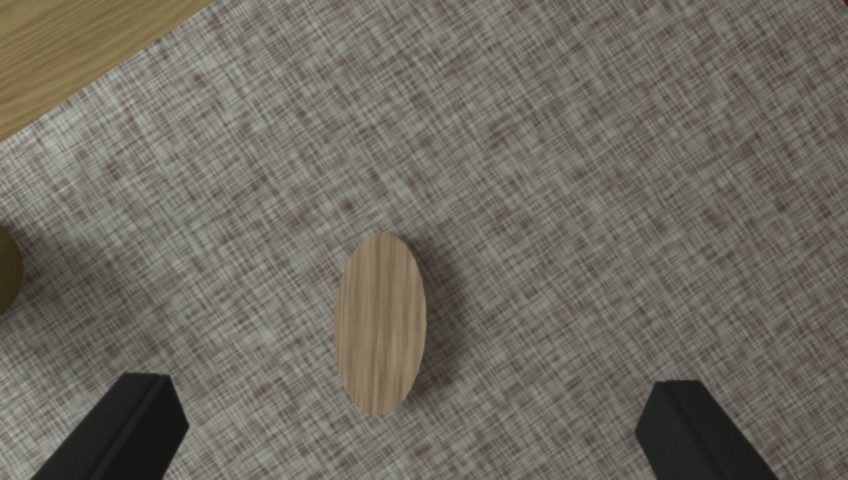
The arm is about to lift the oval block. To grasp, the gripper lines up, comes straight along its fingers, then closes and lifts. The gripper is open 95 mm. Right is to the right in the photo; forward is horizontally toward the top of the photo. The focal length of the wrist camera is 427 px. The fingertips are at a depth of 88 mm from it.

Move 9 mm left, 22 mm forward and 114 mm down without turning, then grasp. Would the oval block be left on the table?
No
